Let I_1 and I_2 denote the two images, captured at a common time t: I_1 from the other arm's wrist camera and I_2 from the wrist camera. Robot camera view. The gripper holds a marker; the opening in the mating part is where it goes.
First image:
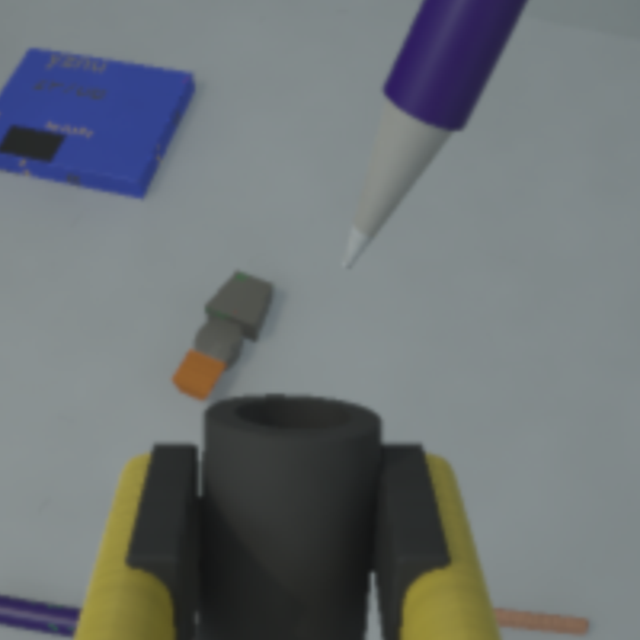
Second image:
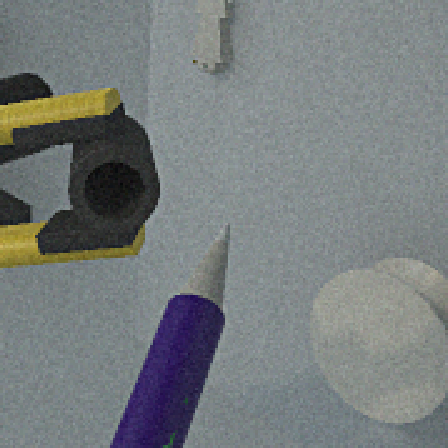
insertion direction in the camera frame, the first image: [-0.05, 1.00, 0.05]
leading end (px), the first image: (346, 266)
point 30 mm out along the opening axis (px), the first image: (305, 181)
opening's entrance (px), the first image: (293, 413)
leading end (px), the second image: (228, 224)
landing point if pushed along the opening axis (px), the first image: (340, 376)
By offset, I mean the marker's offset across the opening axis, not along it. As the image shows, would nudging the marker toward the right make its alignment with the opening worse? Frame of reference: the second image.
Yes
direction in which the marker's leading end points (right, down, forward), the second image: [0.35, -0.74, 0.57]
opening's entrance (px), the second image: (114, 190)
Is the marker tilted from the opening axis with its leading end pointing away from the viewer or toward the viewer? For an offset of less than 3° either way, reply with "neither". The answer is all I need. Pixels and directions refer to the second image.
toward
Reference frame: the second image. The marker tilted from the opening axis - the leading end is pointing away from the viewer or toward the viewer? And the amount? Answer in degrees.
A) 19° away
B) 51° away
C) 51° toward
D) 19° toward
D
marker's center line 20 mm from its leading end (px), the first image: (400, 156)
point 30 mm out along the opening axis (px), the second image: (117, 235)
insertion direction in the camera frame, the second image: [0.00, -0.46, 0.89]
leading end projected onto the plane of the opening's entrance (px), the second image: (217, 200)
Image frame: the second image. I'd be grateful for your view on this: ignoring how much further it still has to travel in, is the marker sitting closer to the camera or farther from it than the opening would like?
farther
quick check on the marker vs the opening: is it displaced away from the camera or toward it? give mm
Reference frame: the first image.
away from the camera, 25.8 mm
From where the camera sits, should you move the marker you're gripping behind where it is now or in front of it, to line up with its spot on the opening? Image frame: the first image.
In front
